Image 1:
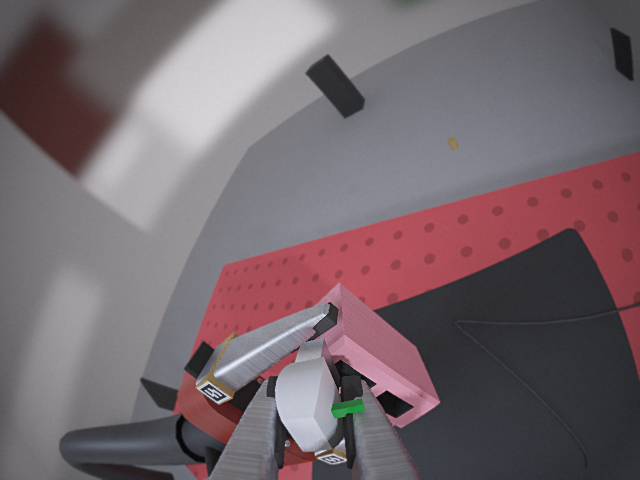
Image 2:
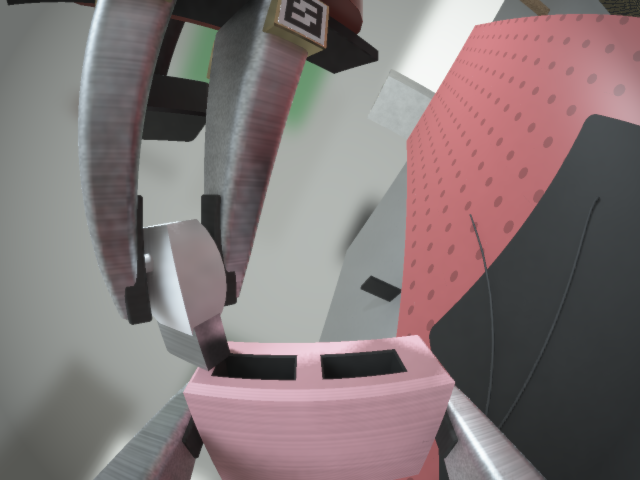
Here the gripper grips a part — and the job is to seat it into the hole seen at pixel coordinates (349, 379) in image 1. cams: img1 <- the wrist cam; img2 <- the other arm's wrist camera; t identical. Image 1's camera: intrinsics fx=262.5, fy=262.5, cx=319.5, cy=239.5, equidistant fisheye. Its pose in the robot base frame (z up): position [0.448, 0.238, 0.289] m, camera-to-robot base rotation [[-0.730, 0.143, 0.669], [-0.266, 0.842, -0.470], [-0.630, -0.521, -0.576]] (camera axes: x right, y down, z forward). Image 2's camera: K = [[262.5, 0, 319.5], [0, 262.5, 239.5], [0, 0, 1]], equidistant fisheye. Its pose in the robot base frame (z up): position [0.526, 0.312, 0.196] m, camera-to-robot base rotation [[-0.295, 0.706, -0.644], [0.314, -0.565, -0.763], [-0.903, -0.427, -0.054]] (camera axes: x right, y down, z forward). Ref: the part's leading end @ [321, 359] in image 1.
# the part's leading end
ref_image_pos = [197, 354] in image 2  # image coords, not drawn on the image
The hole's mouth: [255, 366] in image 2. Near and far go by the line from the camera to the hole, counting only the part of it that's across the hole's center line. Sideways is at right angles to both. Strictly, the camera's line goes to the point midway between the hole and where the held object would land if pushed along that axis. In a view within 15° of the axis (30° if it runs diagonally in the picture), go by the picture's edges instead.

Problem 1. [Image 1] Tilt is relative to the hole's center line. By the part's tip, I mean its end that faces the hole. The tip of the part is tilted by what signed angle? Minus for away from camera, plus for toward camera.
-4.5°

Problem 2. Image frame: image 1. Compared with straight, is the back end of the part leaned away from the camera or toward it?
Toward the camera
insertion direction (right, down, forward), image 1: [0.03, -0.26, 0.96]
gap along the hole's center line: 1.4 mm
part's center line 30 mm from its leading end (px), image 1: [311, 416]

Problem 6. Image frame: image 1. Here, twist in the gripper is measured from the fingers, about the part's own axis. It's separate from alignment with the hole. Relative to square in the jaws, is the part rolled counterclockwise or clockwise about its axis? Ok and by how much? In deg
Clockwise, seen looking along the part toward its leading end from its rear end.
counterclockwise, 19.5°

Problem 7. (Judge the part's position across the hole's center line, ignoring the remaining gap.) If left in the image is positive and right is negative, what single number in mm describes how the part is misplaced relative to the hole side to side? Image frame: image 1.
+11.1 mm
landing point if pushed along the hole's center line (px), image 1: [321, 357]
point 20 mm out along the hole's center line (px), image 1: [352, 416]

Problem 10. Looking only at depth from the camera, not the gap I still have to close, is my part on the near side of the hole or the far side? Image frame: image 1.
It's on the near side.
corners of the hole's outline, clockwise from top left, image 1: [322, 374], [340, 361], [375, 384], [357, 396]

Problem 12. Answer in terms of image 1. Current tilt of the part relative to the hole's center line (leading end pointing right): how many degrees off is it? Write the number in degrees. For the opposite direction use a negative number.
3.8

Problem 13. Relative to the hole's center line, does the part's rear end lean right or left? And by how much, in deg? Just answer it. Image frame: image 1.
left, 3.8°
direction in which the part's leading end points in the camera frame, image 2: [0.11, 0.98, 0.16]
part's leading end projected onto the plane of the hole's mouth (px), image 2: [198, 358]
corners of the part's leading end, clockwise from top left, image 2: [169, 352], [189, 341], [229, 355], [208, 371]
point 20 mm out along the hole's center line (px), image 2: [247, 300]

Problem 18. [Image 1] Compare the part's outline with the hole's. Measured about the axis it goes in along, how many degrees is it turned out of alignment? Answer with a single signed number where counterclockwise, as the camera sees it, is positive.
-27.9 degrees

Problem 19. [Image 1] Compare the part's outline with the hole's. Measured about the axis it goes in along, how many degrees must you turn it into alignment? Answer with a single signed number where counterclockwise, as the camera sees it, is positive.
+27.9 degrees
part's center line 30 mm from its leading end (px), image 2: [170, 254]

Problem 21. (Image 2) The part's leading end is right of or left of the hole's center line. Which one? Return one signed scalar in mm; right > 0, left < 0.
-15.8

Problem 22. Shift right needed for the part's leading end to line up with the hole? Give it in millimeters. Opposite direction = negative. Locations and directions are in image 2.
15.8

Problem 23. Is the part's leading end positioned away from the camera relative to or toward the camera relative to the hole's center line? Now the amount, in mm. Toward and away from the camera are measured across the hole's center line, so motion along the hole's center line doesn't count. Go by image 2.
away, 8.1 mm

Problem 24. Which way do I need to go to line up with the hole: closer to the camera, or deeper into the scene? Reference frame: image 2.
Closer to the camera.
